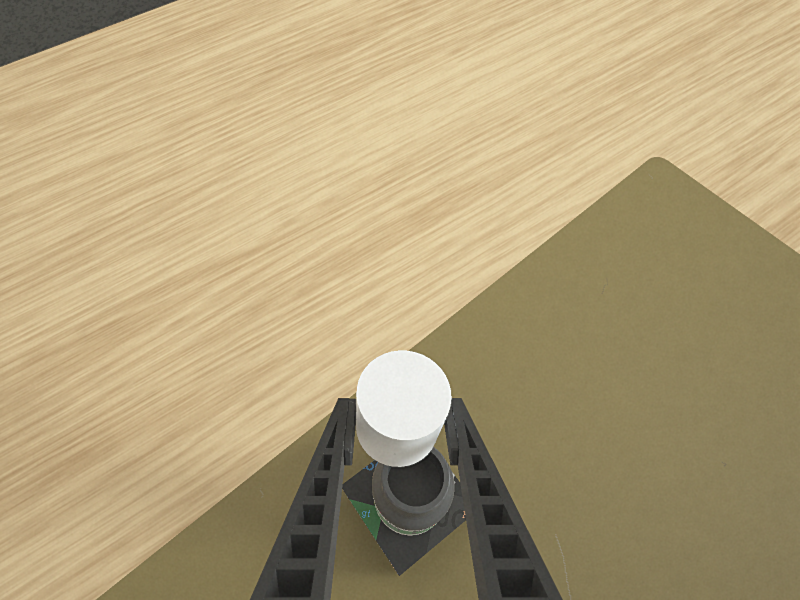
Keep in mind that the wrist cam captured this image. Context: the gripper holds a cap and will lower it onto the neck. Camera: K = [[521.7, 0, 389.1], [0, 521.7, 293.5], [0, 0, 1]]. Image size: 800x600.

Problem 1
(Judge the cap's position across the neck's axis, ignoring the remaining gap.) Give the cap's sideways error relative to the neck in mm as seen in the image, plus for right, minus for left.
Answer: -7 mm
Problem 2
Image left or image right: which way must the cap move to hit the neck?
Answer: Image right
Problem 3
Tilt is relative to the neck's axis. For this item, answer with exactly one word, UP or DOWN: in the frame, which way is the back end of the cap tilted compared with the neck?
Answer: UP
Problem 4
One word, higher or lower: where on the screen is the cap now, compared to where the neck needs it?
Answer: higher
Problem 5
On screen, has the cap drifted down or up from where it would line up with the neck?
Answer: Up
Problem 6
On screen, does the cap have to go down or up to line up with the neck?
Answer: Down
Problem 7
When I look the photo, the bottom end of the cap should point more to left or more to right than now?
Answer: right
